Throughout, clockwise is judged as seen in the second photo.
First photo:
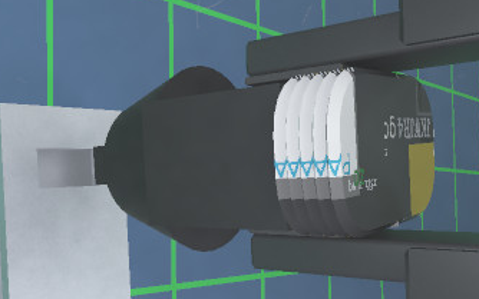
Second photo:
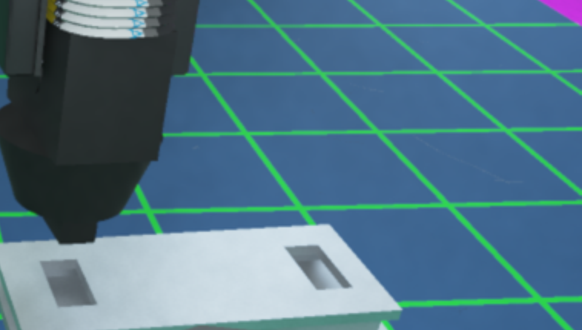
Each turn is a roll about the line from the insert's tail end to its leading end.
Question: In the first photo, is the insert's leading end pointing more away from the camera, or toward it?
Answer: away
